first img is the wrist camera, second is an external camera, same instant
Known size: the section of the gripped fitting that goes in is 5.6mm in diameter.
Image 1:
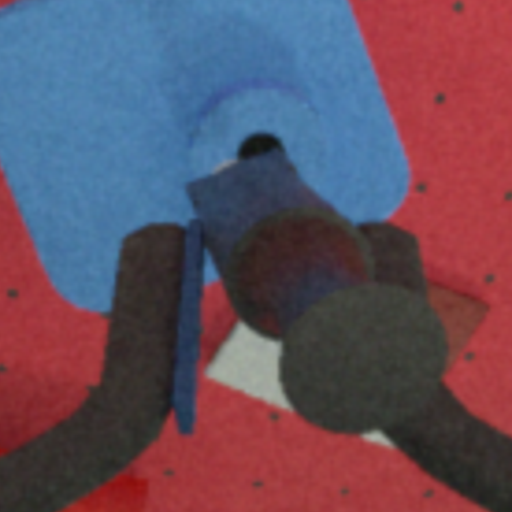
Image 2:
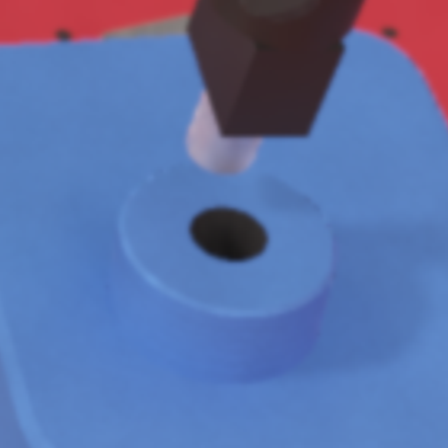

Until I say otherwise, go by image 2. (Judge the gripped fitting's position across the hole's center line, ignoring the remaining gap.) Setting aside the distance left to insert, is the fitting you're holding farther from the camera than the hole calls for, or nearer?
Farther
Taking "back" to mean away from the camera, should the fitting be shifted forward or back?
forward
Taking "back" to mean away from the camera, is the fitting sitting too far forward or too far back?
too far back
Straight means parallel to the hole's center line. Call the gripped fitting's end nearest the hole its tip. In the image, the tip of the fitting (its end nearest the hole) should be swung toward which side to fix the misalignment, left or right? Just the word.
right
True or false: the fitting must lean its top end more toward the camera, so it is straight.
False
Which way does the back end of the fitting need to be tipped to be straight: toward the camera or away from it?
The back end needs to be tipped away from the camera.
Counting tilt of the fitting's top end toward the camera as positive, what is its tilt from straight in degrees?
5°
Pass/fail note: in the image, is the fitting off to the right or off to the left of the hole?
Off to the left
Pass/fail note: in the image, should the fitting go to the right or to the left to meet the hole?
To the right
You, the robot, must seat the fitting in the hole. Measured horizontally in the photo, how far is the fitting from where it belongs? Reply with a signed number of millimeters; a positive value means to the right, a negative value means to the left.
-2.1 mm
